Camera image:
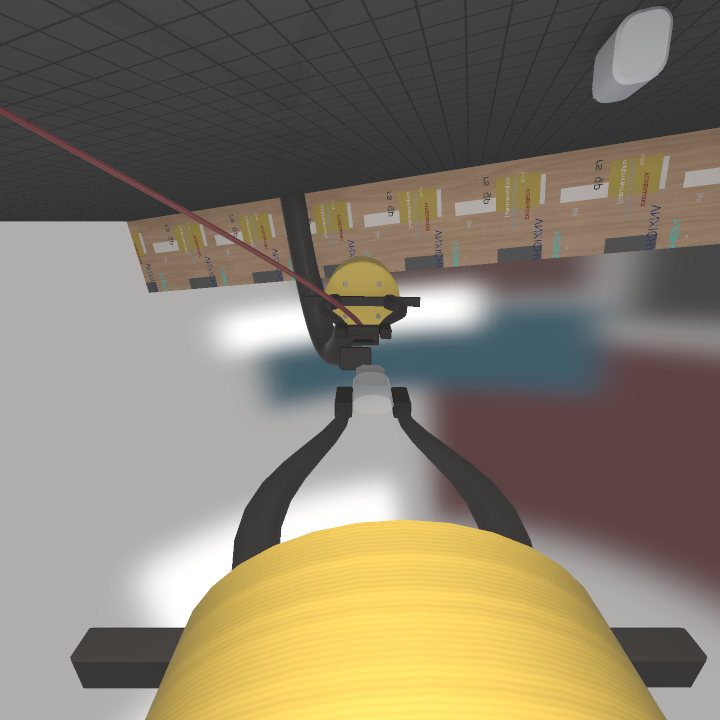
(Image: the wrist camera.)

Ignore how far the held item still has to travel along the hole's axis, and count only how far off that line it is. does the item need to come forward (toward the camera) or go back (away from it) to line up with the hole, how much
forward, 1 mm

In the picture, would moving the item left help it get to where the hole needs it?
Yes

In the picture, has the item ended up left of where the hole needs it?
No
